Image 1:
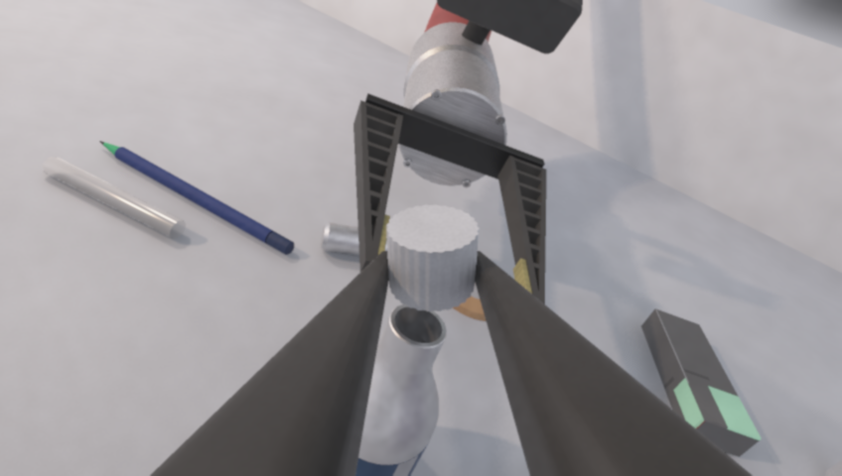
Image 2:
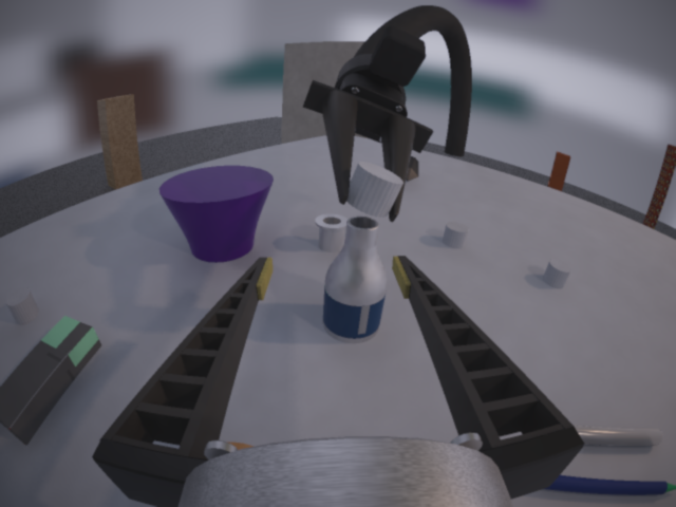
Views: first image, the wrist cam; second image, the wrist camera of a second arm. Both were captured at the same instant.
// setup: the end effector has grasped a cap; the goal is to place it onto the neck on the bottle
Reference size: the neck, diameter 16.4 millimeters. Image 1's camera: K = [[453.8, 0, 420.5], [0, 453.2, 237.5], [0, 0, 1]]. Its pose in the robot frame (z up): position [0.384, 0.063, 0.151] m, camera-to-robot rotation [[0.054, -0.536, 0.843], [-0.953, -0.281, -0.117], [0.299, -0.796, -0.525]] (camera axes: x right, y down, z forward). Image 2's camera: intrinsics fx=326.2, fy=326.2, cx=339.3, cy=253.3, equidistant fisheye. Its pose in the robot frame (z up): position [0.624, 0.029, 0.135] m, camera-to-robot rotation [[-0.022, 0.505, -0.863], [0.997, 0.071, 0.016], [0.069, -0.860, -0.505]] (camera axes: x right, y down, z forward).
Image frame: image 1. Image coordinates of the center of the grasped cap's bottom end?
(431, 283)
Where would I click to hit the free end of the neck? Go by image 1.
(418, 324)
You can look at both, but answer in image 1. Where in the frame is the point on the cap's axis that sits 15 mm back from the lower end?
(432, 235)
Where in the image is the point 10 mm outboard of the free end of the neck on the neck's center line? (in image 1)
(430, 297)
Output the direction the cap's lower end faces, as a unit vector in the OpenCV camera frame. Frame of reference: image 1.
[0.00, 0.84, 0.54]
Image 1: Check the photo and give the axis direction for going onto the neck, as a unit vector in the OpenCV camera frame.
[-0.30, 0.80, 0.53]
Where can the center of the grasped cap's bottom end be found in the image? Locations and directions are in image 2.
(366, 204)
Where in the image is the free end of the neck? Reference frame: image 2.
(362, 222)
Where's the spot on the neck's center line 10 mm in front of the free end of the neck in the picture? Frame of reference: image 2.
(365, 204)
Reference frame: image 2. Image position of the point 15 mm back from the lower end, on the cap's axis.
(378, 177)
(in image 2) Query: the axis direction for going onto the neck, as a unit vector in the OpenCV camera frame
[-0.07, 0.86, 0.50]
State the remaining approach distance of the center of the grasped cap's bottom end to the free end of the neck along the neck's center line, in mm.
11.2 mm
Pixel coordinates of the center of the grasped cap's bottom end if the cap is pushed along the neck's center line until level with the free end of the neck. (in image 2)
(363, 226)
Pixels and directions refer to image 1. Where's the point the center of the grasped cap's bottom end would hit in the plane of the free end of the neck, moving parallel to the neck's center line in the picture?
(419, 313)
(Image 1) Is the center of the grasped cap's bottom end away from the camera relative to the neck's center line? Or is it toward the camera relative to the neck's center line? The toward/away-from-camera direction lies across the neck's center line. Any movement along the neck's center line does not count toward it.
Away
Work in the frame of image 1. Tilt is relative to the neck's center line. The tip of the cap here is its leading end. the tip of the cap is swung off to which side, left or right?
right
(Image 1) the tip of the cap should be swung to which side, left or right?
left
